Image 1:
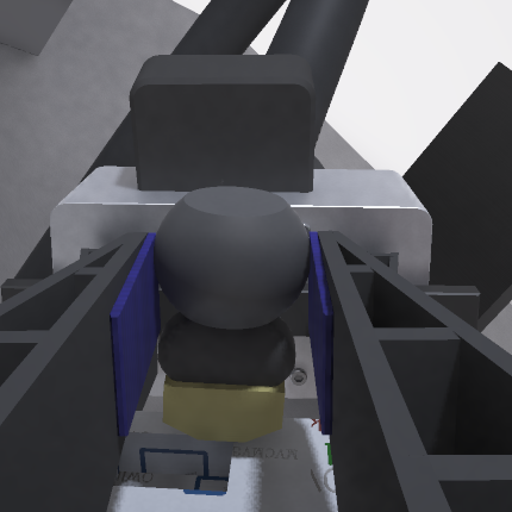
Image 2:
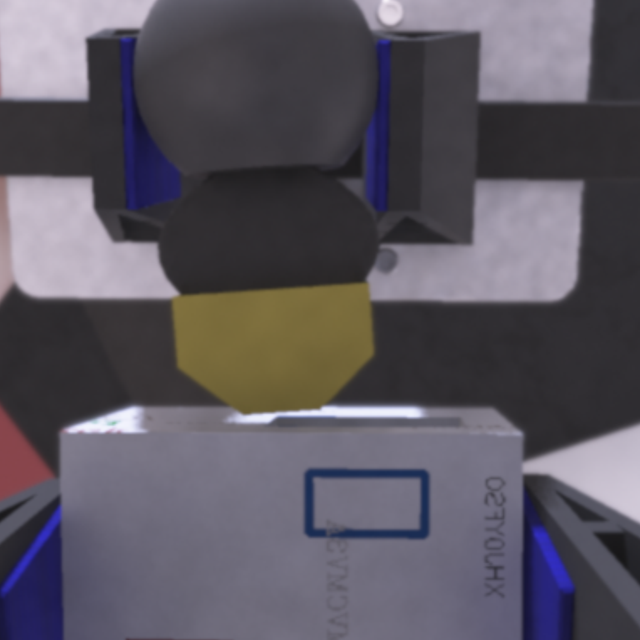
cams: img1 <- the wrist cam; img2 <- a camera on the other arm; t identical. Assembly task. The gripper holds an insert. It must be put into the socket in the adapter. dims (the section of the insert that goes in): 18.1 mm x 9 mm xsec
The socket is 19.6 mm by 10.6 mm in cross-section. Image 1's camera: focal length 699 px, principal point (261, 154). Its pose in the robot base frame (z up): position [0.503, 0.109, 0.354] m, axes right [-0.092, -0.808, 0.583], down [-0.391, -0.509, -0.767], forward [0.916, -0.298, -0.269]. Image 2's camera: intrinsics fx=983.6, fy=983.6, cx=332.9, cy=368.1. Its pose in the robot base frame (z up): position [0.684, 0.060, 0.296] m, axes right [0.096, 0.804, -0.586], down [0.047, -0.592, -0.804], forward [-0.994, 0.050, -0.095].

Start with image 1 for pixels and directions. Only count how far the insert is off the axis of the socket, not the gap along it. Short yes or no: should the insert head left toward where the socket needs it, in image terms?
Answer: Yes
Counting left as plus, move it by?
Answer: 9 mm
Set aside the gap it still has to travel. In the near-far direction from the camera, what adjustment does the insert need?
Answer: Move it nearer the camera.
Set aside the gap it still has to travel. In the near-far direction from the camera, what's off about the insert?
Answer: It's too far from the camera.
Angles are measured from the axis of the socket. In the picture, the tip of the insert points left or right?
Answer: left
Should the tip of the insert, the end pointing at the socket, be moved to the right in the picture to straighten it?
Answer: Yes
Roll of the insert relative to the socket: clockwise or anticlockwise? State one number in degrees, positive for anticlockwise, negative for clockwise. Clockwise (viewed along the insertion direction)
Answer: 4
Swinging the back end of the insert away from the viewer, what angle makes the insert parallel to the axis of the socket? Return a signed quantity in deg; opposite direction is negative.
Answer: -3
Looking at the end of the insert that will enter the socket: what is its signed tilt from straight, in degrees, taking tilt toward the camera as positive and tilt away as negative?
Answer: 3°
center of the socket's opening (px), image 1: (168, 459)
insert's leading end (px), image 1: (222, 432)
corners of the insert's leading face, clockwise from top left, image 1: (200, 423), (245, 426), (245, 442), (198, 439)
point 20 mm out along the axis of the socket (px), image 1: (160, 356)
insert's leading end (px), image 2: (282, 409)
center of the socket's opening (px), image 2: (366, 421)
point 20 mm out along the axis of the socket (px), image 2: (366, 222)
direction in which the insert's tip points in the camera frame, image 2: [0.07, 0.99, 0.12]
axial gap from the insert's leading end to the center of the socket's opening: 2 mm
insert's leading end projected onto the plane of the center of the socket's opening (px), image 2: (282, 425)
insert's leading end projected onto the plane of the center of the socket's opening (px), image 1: (222, 440)
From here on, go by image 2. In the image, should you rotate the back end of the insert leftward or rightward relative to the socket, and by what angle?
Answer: Rightward, 4°
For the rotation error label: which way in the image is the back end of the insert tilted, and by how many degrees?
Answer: Left, 4°
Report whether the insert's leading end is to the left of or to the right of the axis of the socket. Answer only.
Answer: left
